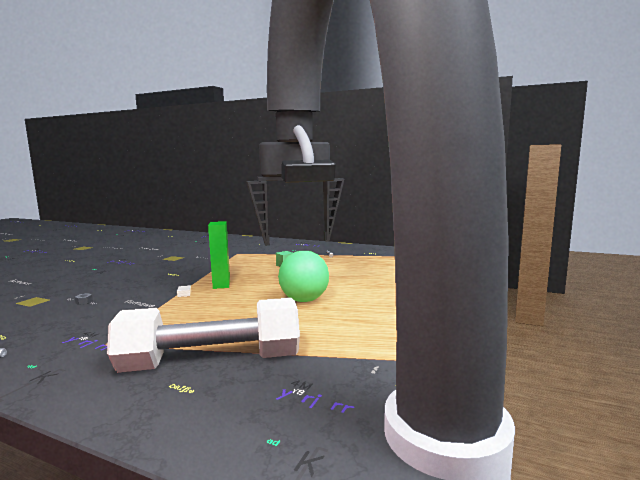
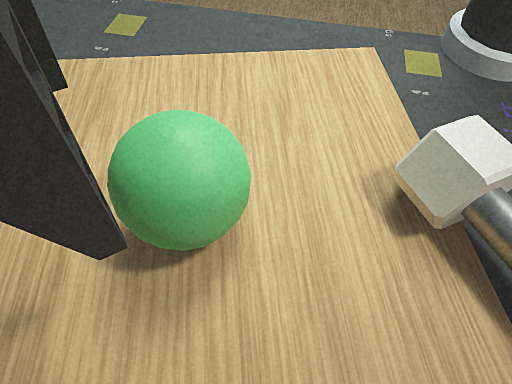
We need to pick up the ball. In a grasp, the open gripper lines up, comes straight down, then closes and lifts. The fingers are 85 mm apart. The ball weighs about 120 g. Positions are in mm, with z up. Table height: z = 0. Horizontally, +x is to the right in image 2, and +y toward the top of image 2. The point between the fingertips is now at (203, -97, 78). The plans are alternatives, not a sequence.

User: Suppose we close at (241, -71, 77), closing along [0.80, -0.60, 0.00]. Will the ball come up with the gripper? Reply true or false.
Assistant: false

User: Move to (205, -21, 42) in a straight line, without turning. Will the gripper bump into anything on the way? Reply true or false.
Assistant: true

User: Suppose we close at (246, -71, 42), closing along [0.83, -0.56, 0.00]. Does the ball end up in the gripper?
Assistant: Yes

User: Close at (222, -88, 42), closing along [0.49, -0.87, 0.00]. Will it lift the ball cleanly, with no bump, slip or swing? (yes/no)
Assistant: yes

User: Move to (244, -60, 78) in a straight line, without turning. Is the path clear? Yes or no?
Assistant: Yes

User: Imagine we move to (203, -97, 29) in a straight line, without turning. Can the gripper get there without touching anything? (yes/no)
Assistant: yes

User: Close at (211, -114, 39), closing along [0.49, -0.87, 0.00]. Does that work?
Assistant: No.

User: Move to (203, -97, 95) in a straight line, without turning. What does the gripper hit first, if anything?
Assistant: Nothing

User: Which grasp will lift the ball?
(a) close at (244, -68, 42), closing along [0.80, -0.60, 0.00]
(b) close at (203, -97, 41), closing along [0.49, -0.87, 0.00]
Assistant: (a)
